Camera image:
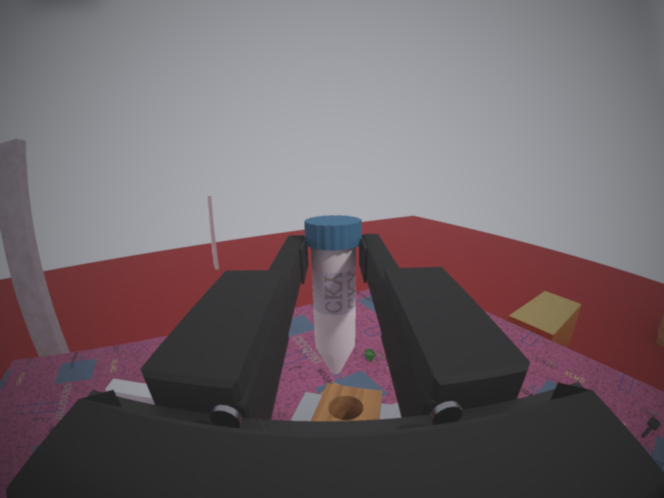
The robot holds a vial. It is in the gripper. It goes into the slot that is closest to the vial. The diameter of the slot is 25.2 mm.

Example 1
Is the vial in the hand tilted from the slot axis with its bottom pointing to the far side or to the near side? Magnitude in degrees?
0 degrees

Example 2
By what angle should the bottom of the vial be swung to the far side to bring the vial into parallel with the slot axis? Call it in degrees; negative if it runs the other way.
0

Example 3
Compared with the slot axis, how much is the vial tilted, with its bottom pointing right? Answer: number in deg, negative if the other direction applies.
0

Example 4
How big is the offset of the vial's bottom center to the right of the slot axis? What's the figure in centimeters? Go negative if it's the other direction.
-0.68

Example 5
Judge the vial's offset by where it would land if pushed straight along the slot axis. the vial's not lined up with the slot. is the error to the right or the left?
to the left

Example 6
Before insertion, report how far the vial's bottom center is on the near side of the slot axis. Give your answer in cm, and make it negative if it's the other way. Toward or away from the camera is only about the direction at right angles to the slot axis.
0.31

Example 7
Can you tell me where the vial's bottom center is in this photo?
(335, 371)

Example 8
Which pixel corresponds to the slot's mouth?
(345, 407)

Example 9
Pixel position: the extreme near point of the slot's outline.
(346, 420)

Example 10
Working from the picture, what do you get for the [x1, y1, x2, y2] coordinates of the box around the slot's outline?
[328, 395, 363, 420]

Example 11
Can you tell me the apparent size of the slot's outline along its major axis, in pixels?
35 px

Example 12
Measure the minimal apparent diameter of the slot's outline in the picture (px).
24 px

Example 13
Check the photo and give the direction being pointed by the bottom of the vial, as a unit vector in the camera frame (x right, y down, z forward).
[0.02, 0.96, 0.28]

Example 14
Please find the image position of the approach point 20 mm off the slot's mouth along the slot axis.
(346, 387)

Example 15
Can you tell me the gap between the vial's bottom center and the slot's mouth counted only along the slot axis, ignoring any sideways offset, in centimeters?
3.69 cm

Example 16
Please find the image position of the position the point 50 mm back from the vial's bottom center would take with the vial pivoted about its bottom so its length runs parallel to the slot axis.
(334, 301)

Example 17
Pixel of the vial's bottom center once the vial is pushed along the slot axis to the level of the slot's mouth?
(336, 410)
